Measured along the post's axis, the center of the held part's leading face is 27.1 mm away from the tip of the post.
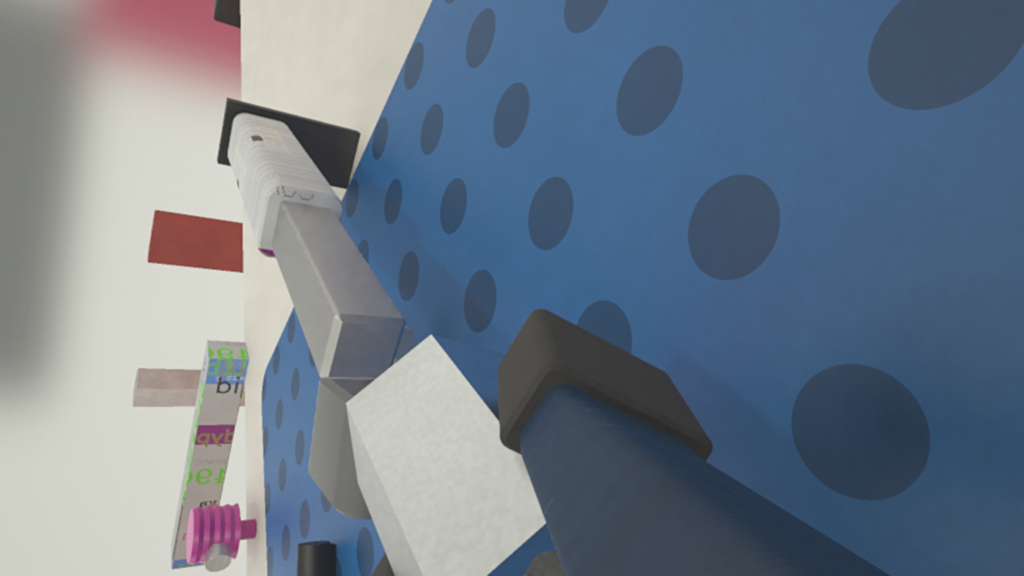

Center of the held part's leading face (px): [435, 416]
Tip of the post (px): [365, 351]
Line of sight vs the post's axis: 36°
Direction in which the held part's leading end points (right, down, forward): [-0.46, -0.41, 0.79]
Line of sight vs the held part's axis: 43°
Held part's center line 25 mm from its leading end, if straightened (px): [525, 568]
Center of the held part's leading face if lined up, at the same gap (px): [418, 456]

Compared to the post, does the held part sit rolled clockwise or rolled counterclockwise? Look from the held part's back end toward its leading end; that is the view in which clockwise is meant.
Clockwise

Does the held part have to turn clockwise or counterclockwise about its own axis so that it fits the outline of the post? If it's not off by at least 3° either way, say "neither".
Counterclockwise

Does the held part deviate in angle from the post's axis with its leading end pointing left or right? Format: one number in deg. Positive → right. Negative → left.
-1

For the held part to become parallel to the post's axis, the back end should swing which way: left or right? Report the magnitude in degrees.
Left, 1°

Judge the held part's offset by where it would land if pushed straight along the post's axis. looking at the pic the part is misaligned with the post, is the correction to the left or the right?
to the left

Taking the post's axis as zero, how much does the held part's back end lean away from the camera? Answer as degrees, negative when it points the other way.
-2

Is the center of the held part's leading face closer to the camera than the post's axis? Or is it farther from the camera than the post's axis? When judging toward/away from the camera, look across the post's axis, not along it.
Closer

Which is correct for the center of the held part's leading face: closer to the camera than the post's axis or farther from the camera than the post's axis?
Closer
